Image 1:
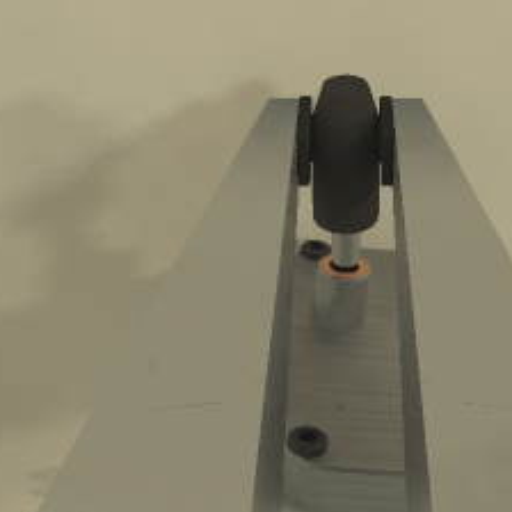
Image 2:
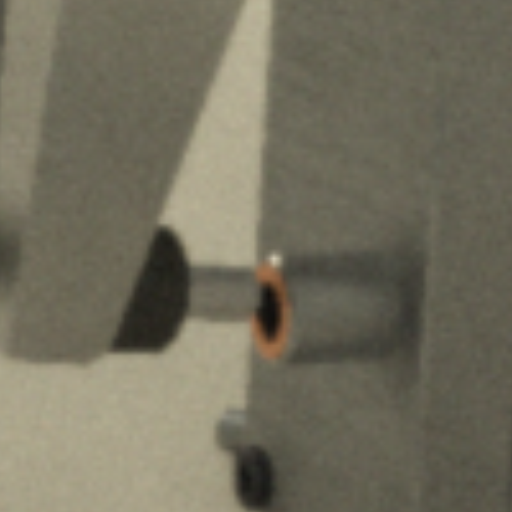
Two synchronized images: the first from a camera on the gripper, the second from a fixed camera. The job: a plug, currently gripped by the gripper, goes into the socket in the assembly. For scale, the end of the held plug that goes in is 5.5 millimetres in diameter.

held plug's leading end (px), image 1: (345, 261)
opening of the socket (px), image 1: (344, 266)
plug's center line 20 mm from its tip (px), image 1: (345, 174)
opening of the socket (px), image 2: (269, 311)
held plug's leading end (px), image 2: (251, 295)
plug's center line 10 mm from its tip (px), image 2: (165, 289)
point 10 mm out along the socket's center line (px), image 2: (177, 317)
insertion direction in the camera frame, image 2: [0.90, 0.05, 0.43]
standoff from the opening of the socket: 2.0 mm
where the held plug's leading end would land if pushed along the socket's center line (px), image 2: (269, 294)
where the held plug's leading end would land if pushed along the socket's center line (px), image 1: (344, 270)

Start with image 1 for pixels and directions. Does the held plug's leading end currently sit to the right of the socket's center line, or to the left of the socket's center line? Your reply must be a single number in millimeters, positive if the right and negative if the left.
0.2

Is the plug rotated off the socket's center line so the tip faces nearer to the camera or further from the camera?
further

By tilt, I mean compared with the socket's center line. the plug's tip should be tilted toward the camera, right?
yes

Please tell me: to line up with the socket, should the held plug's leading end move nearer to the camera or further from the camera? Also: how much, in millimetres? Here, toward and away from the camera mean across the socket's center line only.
further, 1.7 mm

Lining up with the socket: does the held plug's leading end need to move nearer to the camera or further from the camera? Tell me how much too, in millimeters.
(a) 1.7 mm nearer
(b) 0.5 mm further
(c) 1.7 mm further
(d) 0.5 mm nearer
c
